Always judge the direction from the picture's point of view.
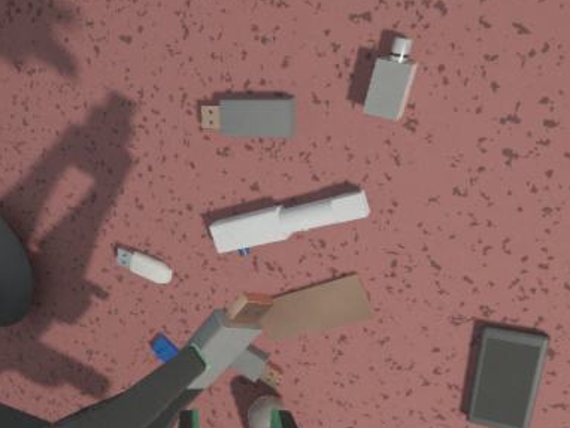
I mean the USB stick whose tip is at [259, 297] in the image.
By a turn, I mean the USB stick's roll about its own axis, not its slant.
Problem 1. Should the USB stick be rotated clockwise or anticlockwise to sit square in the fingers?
Anticlockwise
